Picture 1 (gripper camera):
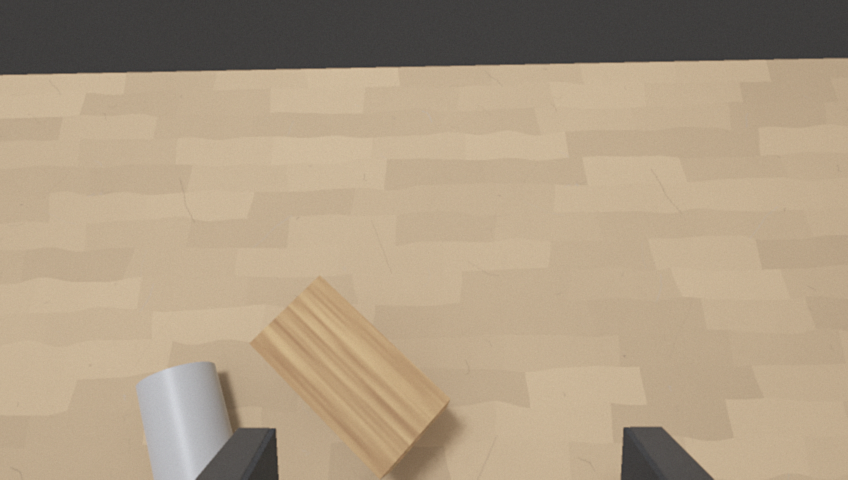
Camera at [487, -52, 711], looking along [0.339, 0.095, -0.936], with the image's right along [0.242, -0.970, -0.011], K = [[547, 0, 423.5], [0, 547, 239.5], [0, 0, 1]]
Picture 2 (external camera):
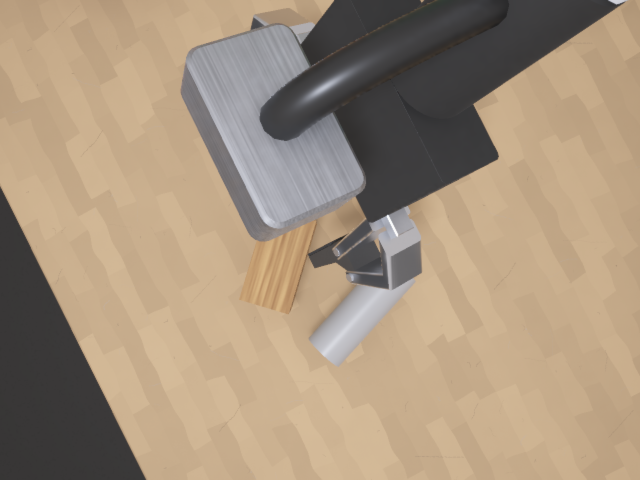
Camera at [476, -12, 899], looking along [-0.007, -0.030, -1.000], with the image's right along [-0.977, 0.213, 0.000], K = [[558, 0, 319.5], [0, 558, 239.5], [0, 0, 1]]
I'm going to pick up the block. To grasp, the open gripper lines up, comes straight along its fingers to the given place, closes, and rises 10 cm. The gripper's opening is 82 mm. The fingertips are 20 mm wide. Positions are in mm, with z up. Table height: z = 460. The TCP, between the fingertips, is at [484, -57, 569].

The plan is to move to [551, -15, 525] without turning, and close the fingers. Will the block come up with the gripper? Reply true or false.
false

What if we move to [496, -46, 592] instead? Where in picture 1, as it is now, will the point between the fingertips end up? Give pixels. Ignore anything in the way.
[413, 394]
